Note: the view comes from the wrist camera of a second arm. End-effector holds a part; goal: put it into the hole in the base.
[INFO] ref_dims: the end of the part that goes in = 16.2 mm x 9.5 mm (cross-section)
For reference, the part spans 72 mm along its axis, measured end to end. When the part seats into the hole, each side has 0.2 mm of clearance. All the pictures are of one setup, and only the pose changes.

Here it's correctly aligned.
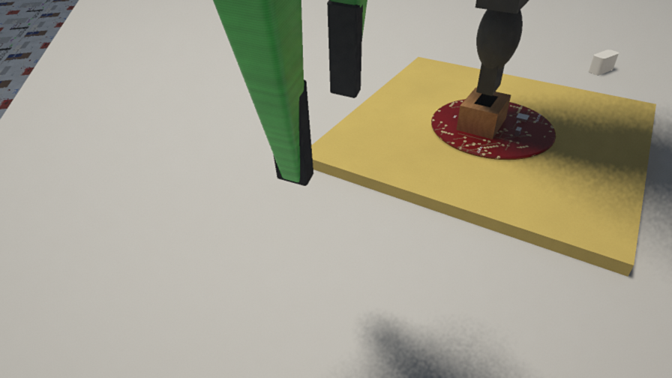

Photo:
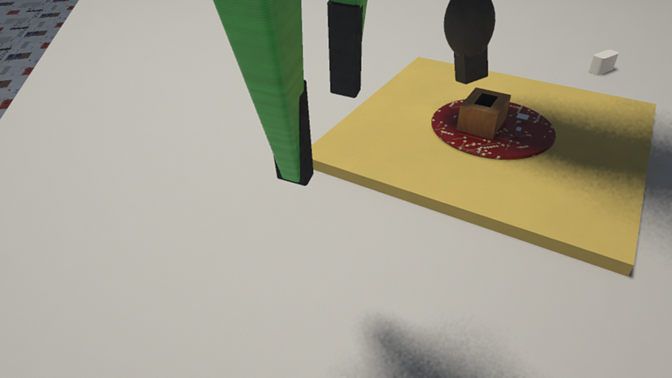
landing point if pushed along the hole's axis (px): (468, 97)

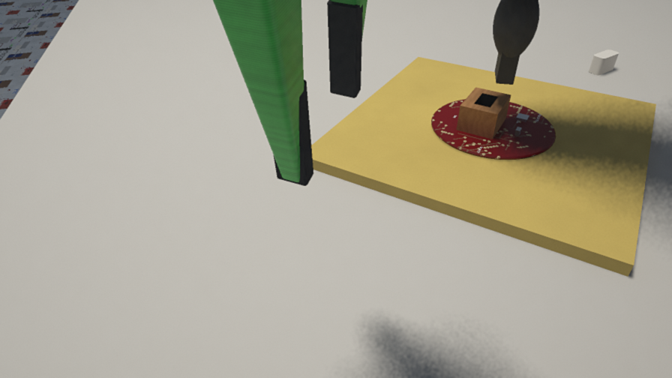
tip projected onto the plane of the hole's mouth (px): (498, 100)

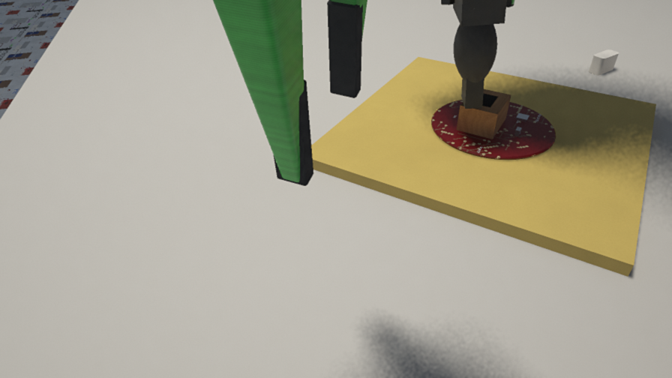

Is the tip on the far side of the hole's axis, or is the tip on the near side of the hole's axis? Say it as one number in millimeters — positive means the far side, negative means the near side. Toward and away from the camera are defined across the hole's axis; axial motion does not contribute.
-10.3
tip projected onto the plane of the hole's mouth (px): (470, 105)

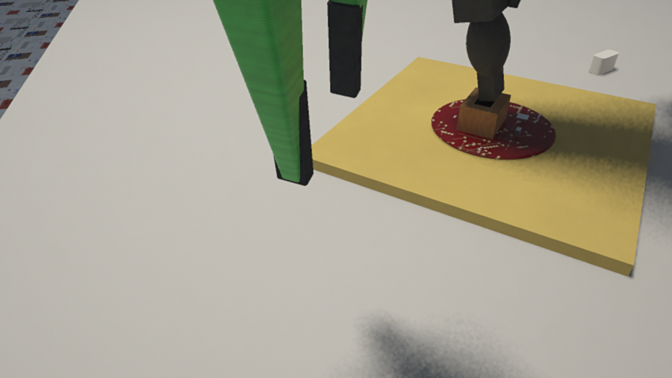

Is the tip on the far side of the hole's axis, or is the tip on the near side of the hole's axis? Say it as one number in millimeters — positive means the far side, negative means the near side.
1.9
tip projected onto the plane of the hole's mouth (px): (491, 99)

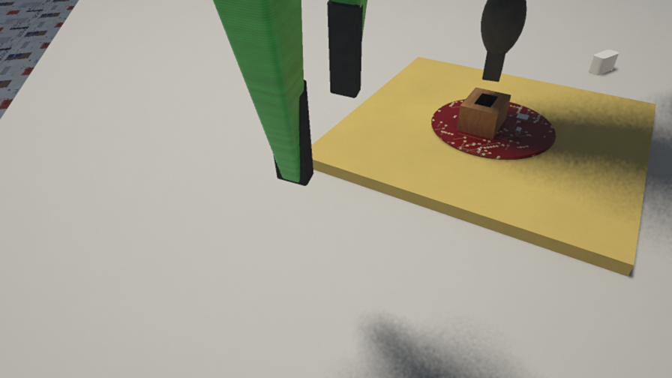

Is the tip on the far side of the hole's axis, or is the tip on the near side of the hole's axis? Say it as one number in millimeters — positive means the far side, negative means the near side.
1.9
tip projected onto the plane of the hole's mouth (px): (487, 98)
